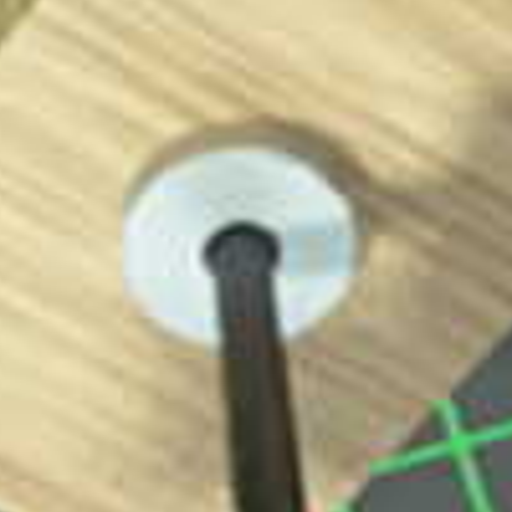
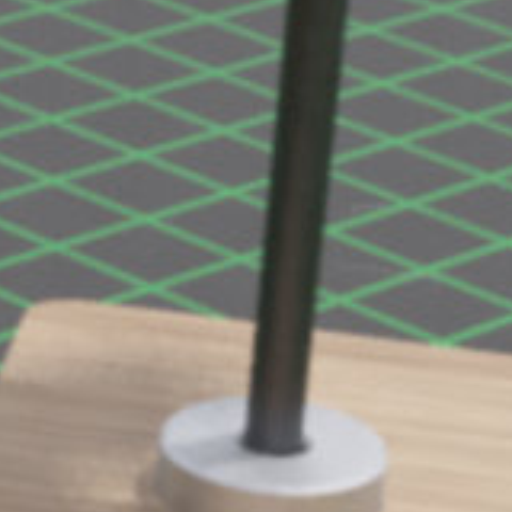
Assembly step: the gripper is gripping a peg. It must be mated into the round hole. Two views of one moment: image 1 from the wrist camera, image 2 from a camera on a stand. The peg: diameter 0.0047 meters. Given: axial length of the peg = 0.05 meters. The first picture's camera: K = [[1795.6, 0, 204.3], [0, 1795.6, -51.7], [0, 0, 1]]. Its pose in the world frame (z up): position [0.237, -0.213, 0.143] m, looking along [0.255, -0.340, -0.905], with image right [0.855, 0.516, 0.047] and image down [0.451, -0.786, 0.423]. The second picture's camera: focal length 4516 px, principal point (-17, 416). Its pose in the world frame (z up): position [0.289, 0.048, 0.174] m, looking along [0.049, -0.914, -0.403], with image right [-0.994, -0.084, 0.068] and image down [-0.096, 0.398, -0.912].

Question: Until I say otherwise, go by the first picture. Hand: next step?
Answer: It's lined up and straight, so push it straight in.
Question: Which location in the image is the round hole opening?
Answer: (240, 254)
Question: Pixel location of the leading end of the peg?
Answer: (240, 258)
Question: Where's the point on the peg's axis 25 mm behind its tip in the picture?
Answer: (267, 490)
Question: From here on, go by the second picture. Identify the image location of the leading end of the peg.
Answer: (272, 437)
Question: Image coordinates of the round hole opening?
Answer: (274, 440)
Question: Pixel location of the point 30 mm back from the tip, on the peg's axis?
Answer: (310, 76)
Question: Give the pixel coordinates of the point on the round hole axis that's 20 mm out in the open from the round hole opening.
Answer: (298, 202)
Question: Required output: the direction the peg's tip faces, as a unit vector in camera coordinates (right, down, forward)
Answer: [-0.07, 0.91, 0.41]
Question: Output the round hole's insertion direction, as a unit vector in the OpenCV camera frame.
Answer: [-0.07, 0.91, 0.40]
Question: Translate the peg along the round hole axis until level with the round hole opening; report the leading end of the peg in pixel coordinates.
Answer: (272, 439)
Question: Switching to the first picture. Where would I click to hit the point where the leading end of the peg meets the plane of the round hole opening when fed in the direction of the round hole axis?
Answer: (240, 257)
